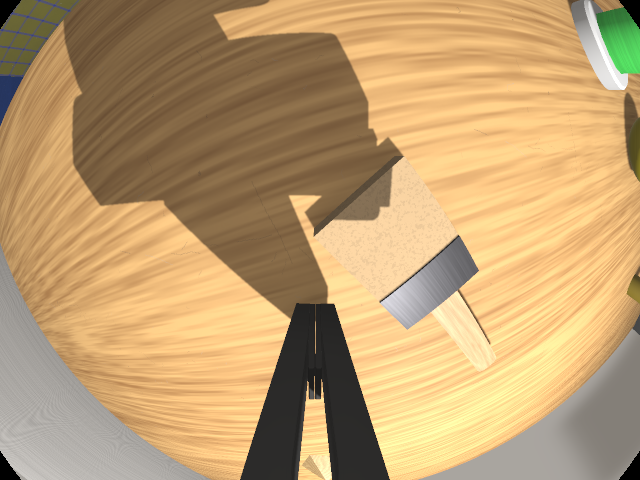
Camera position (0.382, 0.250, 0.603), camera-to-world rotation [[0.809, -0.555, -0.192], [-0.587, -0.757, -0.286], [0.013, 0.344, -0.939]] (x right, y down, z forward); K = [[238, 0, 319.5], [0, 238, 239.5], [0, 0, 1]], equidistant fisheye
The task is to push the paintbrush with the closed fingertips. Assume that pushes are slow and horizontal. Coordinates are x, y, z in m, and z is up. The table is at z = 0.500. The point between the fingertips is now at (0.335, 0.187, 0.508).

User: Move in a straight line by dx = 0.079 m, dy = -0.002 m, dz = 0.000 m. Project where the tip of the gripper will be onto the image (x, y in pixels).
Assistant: (451, 238)

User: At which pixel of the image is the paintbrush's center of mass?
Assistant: (436, 291)

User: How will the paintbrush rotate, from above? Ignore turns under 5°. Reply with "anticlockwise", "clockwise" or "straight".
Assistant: clockwise

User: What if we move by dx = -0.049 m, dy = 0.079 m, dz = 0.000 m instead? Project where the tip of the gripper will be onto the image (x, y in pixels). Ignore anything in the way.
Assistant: (150, 256)
